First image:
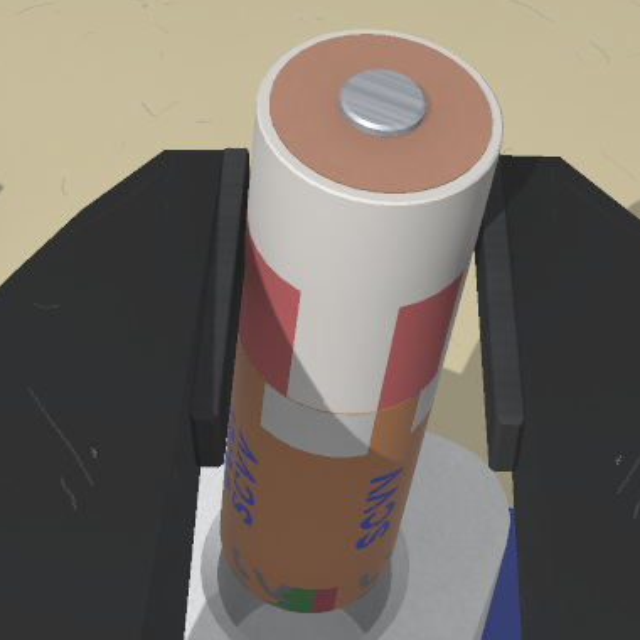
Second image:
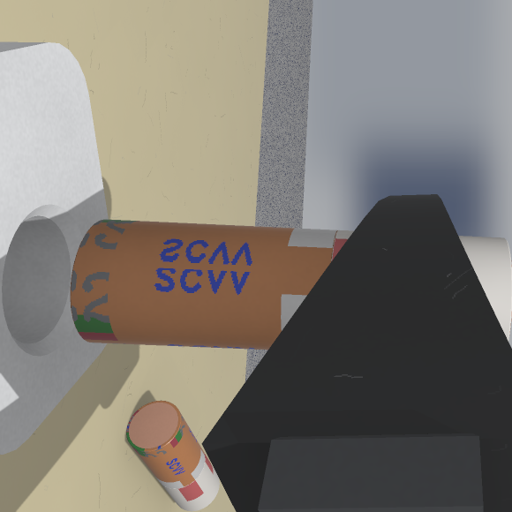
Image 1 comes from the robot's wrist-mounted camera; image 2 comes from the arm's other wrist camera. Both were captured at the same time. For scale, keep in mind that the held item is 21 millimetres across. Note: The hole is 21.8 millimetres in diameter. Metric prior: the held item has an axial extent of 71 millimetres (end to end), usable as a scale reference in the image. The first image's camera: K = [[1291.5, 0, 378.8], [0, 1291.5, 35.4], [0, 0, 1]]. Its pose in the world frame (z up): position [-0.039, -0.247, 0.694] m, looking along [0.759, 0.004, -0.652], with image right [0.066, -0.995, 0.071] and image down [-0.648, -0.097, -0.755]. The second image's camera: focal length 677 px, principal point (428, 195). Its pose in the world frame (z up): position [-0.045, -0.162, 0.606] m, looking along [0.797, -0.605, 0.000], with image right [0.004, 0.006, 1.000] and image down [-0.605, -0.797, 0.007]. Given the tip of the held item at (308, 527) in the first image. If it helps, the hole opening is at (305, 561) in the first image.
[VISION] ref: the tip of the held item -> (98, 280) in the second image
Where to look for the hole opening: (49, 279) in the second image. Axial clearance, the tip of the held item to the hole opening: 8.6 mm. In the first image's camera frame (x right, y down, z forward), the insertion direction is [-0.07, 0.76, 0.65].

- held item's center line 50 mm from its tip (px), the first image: (355, 259)
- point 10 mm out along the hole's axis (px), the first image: (308, 520)
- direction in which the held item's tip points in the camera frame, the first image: [-0.12, 0.75, 0.65]
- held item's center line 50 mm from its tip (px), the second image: (389, 292)
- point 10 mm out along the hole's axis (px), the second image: (107, 279)
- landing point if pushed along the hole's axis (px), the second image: (48, 279)
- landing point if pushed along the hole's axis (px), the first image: (305, 562)

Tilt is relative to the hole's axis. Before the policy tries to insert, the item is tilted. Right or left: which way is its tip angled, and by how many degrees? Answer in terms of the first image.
Left, 3.1 degrees

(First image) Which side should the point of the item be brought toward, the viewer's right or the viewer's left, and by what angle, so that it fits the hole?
The viewer's right, 3.1°

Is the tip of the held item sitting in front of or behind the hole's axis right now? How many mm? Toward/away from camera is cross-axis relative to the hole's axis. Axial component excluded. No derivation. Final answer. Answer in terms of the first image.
0 mm
